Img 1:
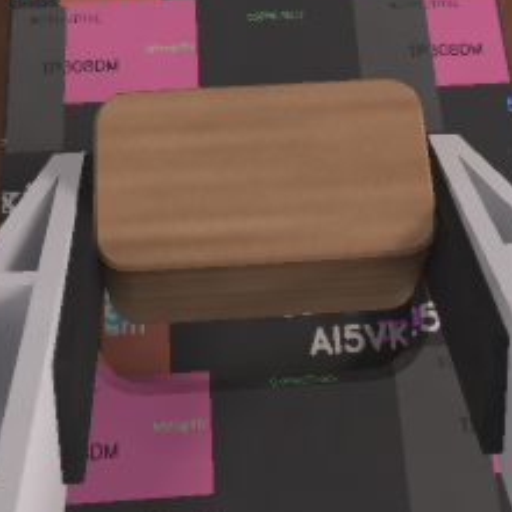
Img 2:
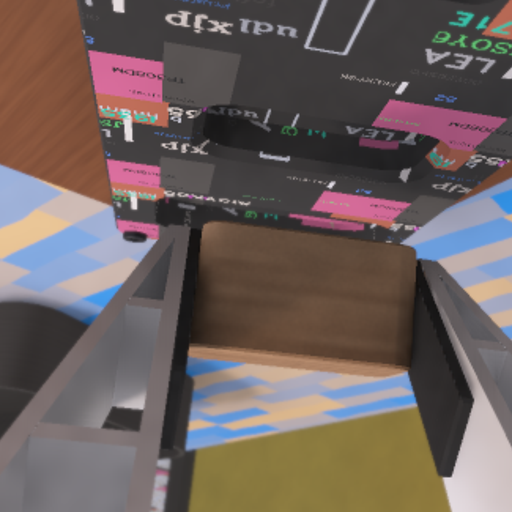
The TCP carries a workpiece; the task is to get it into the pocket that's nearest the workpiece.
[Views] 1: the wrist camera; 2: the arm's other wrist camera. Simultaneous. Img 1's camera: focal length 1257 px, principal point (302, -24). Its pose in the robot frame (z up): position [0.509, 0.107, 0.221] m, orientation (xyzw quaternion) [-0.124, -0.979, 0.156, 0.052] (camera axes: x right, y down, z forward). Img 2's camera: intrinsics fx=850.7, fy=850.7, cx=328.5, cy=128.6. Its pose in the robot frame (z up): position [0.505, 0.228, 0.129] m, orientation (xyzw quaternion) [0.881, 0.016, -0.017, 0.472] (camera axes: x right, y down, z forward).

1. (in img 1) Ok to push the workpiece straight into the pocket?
Yes. It's lined up and straight, so slide it straight in.
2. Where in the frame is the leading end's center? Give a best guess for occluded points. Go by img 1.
(260, 233)
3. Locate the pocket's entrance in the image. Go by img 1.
(254, 273)
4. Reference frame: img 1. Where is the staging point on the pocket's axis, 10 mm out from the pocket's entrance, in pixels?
(255, 248)
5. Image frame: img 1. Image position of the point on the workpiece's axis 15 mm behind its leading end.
(262, 187)
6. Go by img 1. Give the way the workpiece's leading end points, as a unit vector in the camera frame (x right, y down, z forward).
[-0.04, 0.52, 0.85]
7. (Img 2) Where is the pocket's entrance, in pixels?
(317, 147)
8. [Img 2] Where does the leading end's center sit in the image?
(305, 245)
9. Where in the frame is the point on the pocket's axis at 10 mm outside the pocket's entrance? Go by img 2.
(311, 198)
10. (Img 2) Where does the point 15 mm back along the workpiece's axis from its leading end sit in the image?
(297, 330)
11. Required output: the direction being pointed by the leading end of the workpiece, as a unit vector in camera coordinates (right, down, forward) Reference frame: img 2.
[0.09, -0.93, 0.35]
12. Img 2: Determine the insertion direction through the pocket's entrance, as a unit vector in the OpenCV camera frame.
[0.09, -0.93, 0.35]
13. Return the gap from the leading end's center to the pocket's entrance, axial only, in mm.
19.0
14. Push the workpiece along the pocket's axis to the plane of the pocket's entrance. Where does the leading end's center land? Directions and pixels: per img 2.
(316, 145)
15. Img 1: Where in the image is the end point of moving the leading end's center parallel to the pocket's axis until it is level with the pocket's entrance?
(258, 282)
